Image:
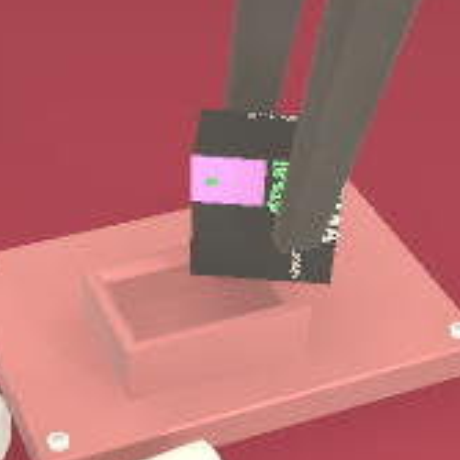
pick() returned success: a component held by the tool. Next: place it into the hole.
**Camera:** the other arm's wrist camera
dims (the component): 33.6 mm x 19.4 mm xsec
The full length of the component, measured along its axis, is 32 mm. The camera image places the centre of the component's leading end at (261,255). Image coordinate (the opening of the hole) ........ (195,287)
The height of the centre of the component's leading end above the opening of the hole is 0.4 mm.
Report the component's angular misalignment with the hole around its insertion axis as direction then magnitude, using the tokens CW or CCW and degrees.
CW 28
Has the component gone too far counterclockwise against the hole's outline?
No
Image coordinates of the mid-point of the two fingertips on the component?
(267,201)
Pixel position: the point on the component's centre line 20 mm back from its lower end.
(267,182)
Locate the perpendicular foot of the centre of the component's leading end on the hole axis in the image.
(195,285)
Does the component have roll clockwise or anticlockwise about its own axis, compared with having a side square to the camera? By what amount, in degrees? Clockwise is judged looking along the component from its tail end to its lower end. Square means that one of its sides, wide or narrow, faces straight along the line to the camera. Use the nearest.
0°
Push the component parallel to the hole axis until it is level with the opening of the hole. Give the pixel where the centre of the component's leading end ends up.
(261,257)
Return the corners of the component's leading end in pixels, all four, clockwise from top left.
(197,227), (330,237), (329,285), (190,275)
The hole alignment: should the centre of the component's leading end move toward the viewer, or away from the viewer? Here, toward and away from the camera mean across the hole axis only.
toward
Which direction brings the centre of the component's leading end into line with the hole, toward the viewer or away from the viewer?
toward
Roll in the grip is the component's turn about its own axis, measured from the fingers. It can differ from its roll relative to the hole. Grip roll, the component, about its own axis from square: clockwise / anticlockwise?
clockwise
